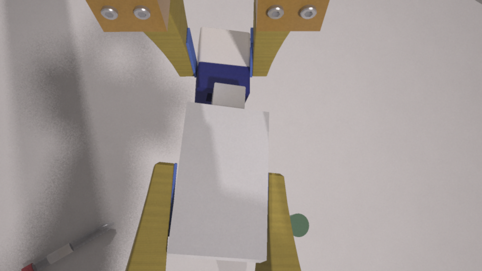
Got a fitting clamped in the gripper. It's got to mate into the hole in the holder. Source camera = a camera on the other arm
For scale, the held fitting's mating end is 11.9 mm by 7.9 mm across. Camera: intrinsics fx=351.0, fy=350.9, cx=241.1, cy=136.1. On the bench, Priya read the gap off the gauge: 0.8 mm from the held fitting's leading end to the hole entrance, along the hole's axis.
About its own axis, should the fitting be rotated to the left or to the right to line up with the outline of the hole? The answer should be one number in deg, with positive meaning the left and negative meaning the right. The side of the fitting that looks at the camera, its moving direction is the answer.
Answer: -1
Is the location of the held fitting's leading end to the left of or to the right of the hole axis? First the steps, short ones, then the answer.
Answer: Leading end at (228, 89), hole at (221, 98)
Gap along the axis ≈ 0.8 mm
Pushed straight in, it lands at (228, 87)
Its miss has a component of 7.2 px to the right
Scale that way ≈ 2.5 px/mm
Offset = 7.2 / 2.5 = 2.9 mm
Answer: right
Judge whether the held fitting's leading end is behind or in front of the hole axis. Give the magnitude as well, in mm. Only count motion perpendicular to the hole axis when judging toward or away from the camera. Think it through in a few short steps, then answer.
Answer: Leading end at (228, 89), hole at (221, 98)
Gap along the axis ≈ 0.8 mm
Pushed straight in, it lands at (228, 87)
Its miss has a component of 10.8 px toward the viewer
Scale that way ≈ 1.1 px/mm
Offset = 10.8 / 1.1 = 9.8 mm
Answer: 9.8 mm in front
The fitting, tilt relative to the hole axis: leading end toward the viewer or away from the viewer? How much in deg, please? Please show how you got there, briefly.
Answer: If it were straight, the fitting would be seen about 64° from end-on
It's seen about 58° from end-on
Its back end leans 64 - 58 = 6° toward the viewer, so its leading end points away from the viewer
Answer: 6° away
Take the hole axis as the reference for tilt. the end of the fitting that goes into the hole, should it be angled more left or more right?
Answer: left
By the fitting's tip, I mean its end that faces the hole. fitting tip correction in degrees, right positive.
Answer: -3
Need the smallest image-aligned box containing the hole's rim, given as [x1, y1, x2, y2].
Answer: [205, 92, 237, 103]
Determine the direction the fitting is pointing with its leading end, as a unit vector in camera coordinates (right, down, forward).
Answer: [0.05, -0.91, 0.42]
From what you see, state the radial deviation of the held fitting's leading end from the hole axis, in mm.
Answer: 10.3
